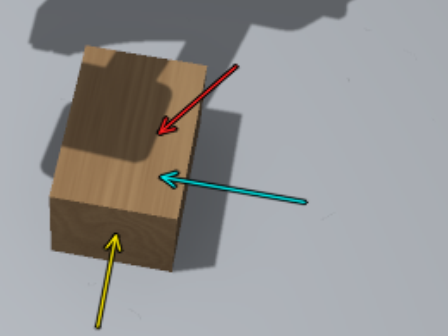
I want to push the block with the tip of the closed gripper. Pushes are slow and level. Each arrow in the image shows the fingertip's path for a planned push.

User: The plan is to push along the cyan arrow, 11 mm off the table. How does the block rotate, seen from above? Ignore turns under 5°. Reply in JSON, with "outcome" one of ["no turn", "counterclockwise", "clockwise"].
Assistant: {"outcome": "no turn"}
